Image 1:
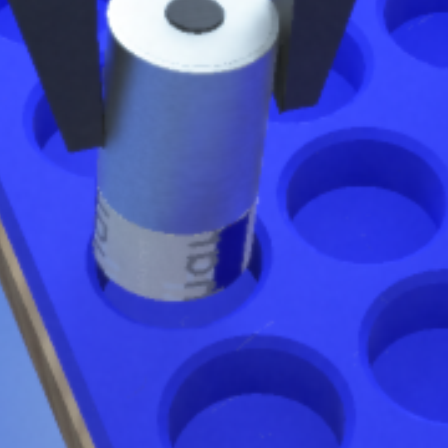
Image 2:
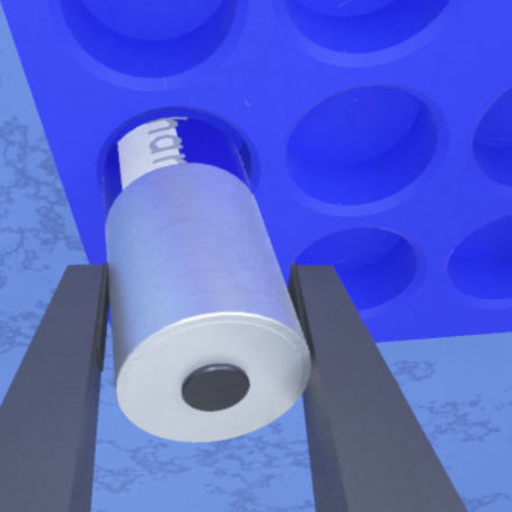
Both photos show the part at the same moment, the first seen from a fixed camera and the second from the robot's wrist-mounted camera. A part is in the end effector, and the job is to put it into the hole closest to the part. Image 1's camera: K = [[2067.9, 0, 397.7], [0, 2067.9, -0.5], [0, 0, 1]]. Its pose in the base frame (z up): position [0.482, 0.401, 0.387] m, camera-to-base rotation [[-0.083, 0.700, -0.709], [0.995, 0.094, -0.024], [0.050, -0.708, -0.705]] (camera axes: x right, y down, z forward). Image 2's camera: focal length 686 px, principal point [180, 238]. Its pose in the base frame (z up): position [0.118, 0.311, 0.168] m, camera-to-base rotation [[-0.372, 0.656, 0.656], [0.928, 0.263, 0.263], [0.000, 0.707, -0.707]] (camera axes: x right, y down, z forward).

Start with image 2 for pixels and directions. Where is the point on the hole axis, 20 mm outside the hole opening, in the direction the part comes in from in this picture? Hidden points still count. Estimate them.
[178, 233]
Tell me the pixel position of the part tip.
[173, 178]
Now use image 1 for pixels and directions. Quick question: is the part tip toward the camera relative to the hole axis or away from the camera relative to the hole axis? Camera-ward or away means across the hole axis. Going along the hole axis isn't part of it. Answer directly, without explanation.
away
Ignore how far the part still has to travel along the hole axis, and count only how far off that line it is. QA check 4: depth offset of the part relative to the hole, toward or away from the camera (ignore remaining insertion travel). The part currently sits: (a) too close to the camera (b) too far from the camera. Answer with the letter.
b
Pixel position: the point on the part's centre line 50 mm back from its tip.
[190, 60]
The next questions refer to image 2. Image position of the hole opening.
[178, 174]
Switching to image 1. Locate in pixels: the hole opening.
[179, 254]
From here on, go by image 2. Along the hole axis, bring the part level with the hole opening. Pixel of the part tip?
[173, 171]
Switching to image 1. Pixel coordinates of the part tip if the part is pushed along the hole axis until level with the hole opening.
[172, 252]
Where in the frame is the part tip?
[171, 245]
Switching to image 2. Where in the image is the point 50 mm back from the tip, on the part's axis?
[204, 336]
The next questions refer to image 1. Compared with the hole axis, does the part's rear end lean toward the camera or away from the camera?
away
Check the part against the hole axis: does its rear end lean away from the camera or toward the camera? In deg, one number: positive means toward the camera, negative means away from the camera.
-7
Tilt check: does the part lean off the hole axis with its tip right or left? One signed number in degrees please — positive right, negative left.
-6
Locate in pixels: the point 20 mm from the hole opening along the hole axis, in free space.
[177, 193]
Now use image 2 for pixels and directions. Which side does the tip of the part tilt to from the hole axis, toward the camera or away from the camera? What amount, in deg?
away, 6°
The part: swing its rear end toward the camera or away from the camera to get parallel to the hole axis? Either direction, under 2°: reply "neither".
away
